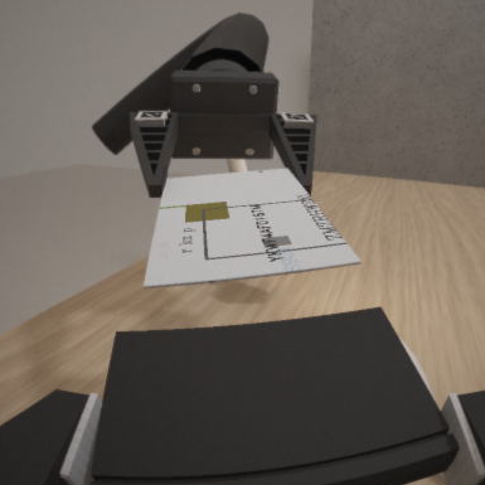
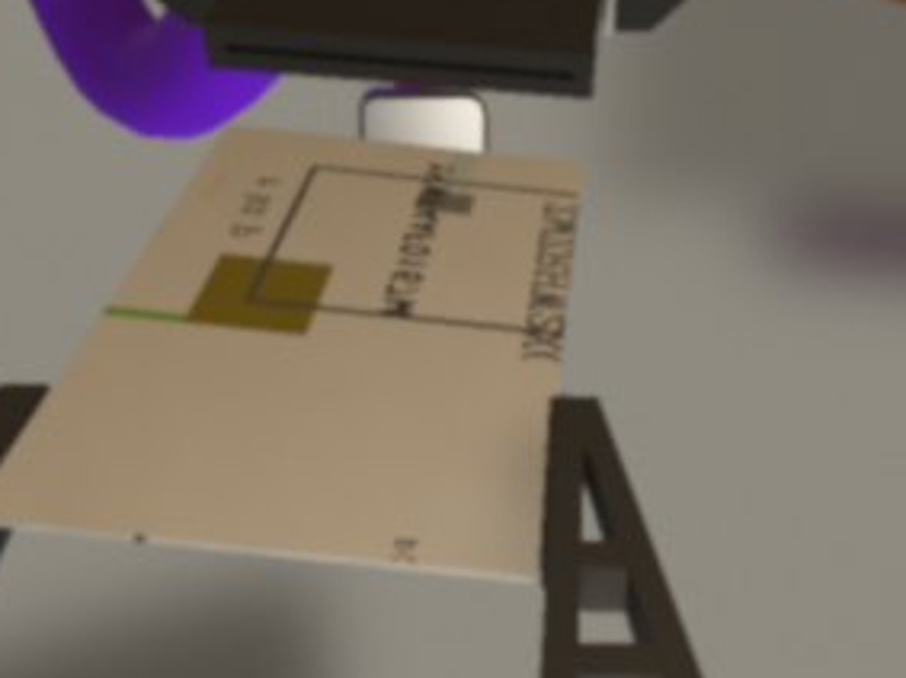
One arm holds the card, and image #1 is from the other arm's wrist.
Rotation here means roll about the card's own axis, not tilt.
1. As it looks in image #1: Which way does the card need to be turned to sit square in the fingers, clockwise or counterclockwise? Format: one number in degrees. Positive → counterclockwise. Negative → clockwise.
-5

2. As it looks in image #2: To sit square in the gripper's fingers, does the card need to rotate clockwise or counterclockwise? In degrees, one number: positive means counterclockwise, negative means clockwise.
5
